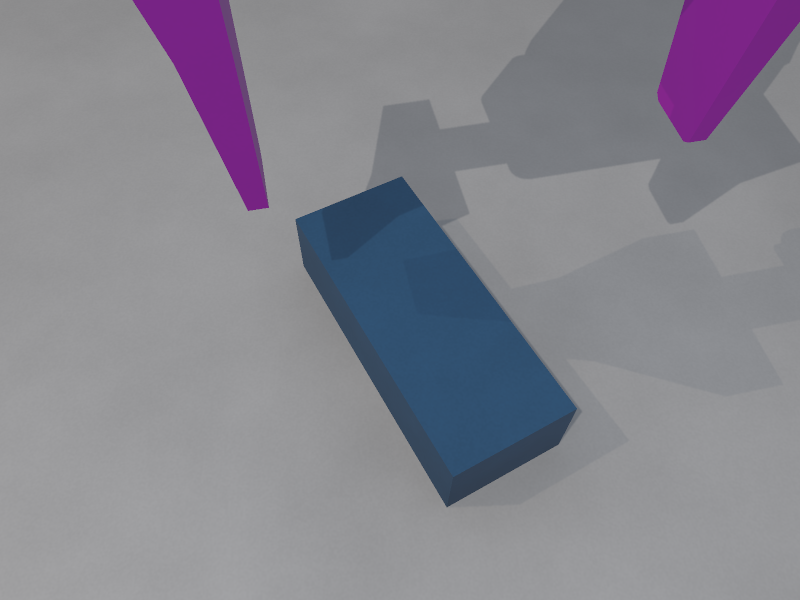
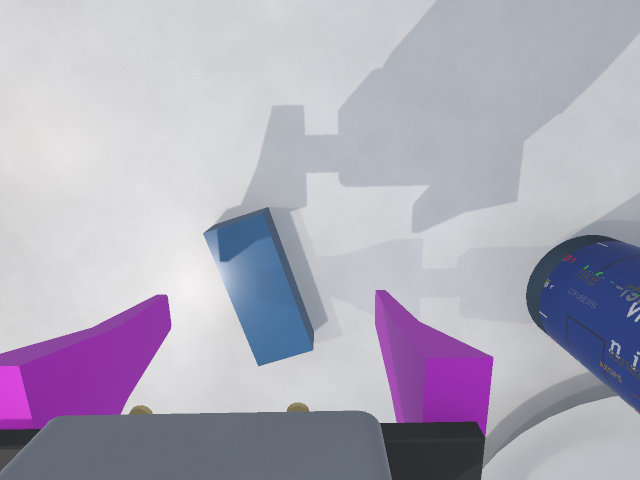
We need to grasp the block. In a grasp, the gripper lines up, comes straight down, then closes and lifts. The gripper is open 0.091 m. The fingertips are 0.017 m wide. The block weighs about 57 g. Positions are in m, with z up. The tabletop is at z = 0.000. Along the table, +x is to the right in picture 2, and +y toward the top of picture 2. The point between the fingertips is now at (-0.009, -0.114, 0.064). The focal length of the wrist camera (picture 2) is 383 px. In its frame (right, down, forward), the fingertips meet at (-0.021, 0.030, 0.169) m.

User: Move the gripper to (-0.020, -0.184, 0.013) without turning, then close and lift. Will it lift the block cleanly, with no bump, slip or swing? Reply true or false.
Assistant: false
